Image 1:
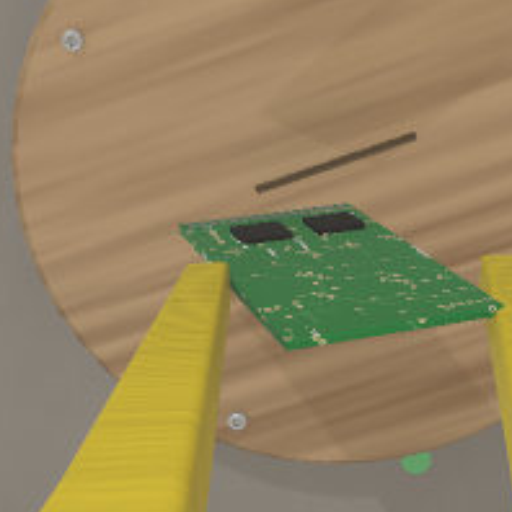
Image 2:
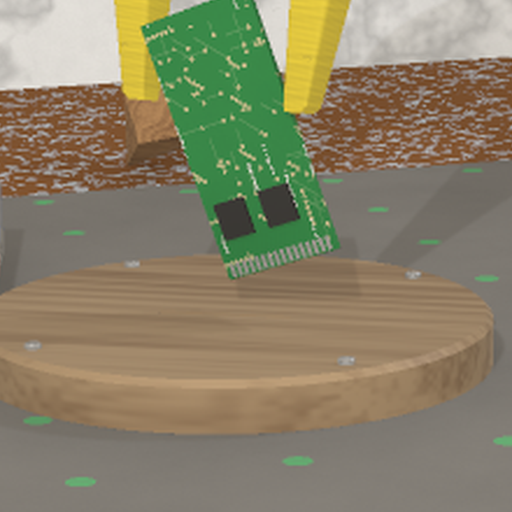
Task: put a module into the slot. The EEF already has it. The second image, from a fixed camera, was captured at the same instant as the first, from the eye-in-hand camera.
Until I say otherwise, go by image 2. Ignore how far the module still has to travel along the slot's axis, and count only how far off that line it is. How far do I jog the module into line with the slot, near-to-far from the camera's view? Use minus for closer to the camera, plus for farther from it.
+1 mm
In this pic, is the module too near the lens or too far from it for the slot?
Too near
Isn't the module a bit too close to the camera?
Yes
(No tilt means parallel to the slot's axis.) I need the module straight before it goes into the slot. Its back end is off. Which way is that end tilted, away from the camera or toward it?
Away from the camera.
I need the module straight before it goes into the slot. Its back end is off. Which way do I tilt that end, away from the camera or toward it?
Toward the camera.
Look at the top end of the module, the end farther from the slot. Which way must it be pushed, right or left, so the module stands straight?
Right
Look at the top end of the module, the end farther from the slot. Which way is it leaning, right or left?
Left
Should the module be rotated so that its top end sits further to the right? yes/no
yes
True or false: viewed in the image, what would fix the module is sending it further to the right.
False
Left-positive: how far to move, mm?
15 mm
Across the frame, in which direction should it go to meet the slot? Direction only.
left
